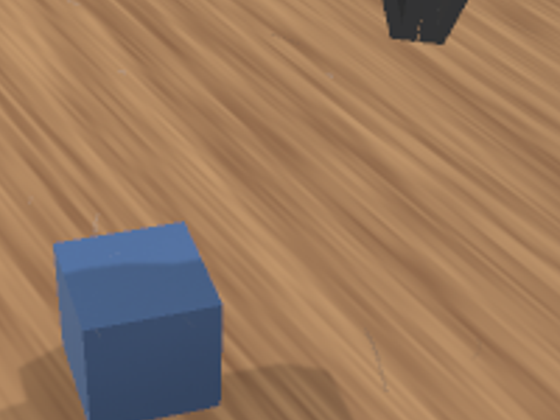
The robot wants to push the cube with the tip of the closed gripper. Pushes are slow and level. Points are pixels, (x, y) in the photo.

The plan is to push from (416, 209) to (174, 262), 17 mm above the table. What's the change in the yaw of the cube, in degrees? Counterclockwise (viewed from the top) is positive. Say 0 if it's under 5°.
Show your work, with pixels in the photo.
In the photo, it goes mostly left.
The center of mass is at (137, 325). Projected to the push's height, it's at (136, 294).
The push's line passes above the center of mass.
Pushing left, above the center of mass, turns it counterclockwise.
Answer: 15
